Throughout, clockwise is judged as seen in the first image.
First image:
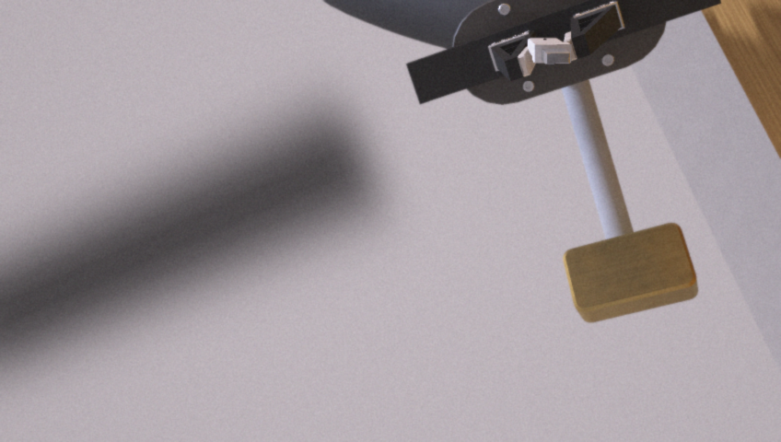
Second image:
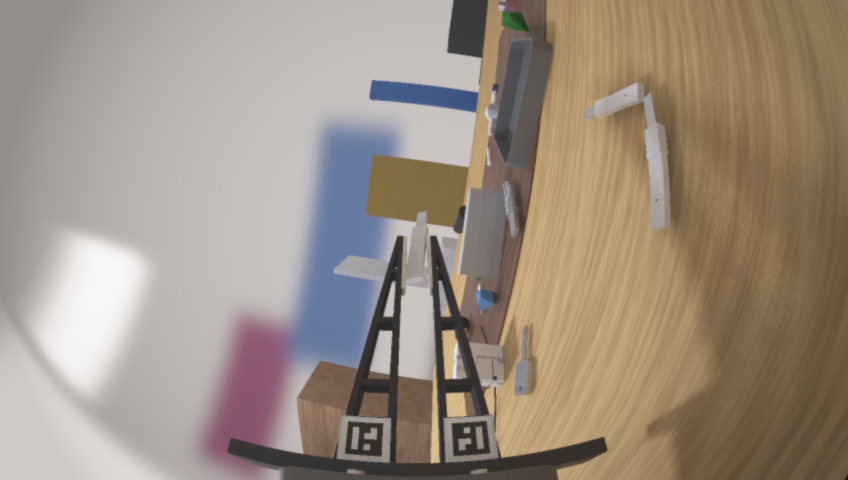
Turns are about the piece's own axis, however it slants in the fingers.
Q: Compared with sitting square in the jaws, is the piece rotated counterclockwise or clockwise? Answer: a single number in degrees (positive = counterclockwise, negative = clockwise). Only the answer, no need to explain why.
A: -18.5
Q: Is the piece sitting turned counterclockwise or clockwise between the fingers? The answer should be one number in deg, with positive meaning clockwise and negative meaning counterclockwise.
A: +18.5
